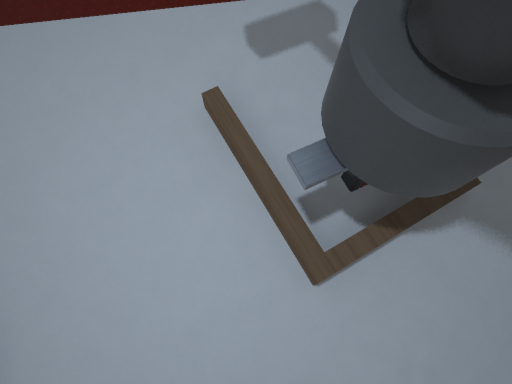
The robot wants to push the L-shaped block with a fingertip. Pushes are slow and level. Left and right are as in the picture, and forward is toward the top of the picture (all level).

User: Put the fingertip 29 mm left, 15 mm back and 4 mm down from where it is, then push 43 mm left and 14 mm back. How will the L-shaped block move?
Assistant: It slides along with almost no turn.
